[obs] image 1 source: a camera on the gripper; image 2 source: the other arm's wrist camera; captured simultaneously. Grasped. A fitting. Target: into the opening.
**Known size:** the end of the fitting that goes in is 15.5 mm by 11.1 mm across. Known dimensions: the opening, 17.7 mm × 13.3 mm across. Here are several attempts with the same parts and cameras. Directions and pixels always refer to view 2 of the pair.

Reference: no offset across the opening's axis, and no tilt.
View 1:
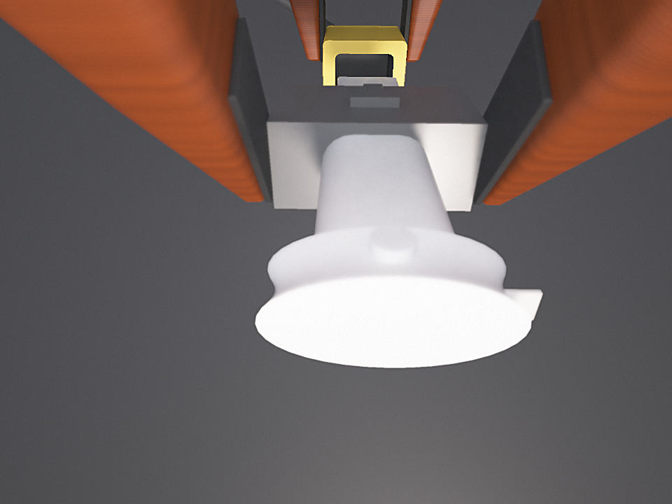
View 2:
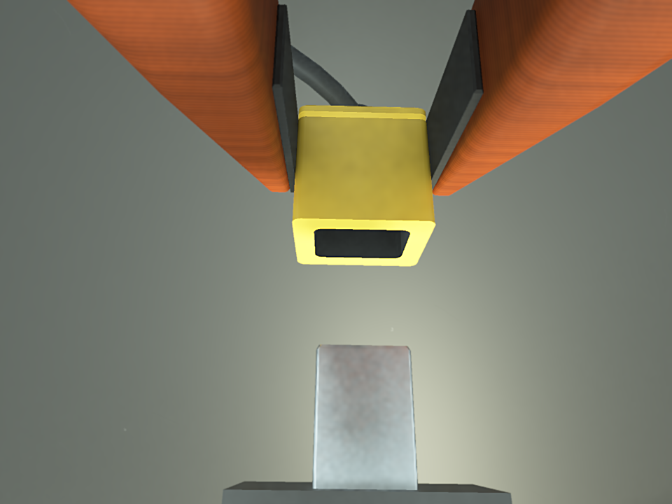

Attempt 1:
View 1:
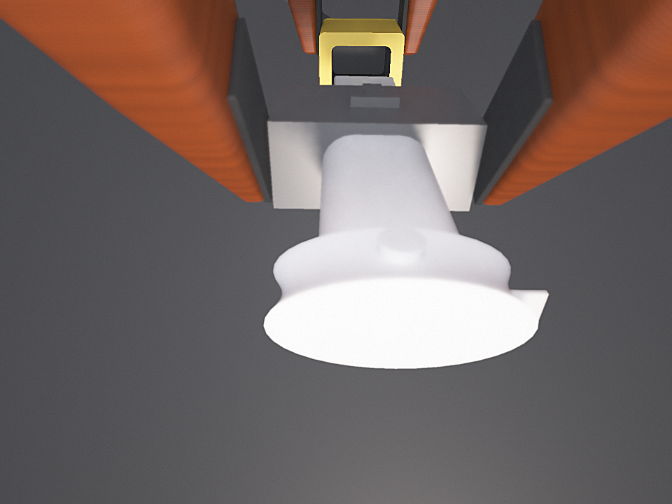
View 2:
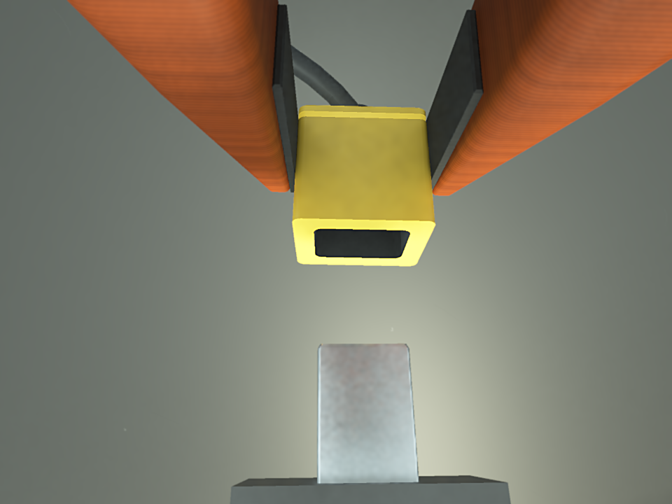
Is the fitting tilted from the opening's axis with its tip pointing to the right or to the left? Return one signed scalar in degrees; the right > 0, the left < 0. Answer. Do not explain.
-1.3

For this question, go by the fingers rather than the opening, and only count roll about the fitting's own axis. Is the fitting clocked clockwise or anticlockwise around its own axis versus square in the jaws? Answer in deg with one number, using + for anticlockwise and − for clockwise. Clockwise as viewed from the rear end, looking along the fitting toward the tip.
-0.9

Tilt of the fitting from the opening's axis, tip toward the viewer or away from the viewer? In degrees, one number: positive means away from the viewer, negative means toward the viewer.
-0.4

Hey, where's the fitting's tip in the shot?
[360, 349]

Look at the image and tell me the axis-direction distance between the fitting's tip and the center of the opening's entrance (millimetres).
19.7 mm

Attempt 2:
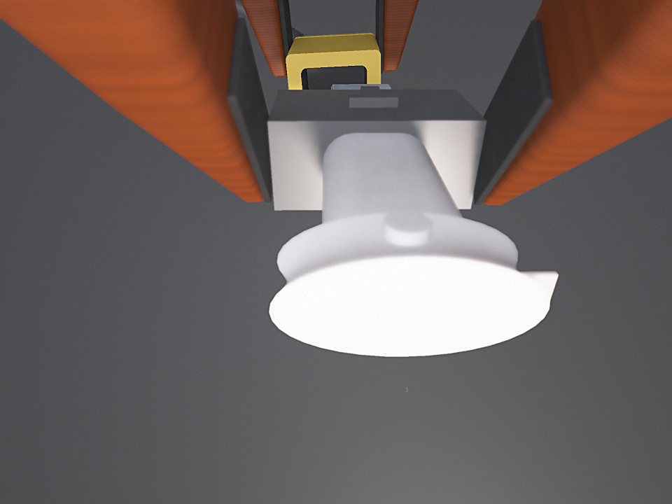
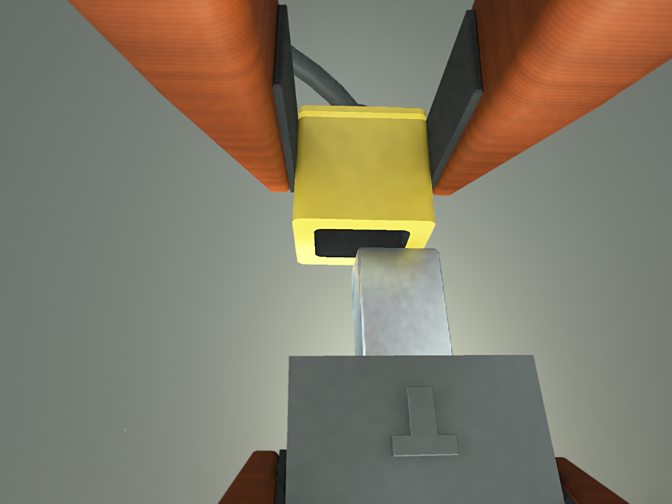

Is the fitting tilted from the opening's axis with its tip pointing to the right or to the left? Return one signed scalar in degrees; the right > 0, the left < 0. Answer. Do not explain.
-2.2

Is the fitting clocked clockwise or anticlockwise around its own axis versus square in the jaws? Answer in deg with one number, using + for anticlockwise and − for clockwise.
0.1

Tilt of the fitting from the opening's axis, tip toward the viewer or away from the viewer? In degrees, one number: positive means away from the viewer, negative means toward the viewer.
1.9

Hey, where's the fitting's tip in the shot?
[393, 259]

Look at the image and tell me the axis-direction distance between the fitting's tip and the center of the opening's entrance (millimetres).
1.7 mm

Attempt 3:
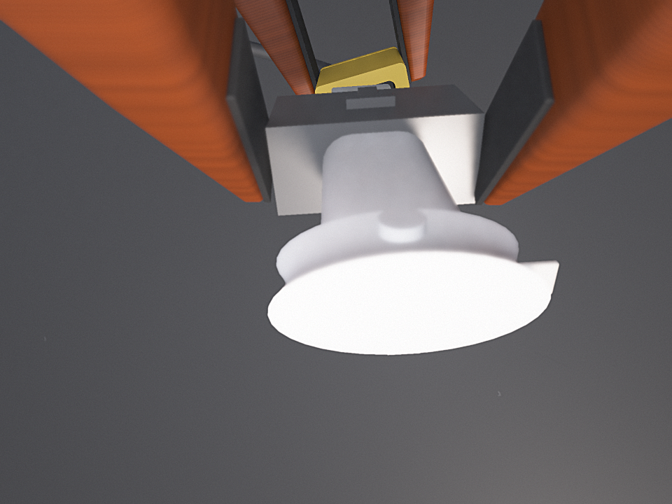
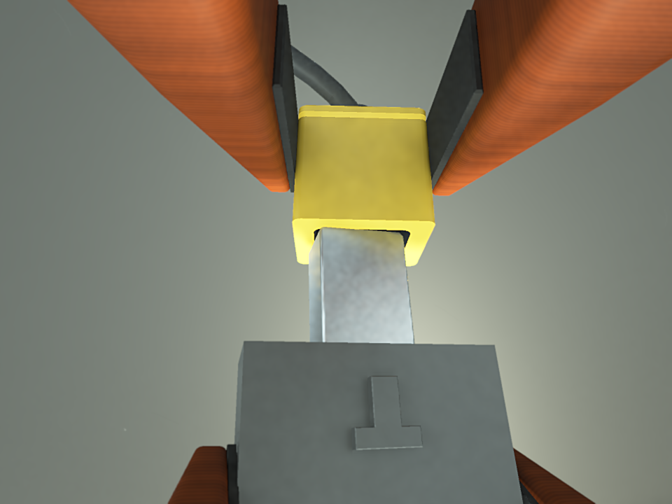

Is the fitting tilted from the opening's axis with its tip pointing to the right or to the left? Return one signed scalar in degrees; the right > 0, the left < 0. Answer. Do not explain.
-2.8

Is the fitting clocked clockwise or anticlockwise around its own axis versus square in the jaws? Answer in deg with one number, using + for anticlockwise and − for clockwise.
3.8

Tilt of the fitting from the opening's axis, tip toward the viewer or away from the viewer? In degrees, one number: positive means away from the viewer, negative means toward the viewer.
0.1

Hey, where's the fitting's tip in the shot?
[354, 242]

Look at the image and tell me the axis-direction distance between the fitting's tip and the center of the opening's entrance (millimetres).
0.6 mm
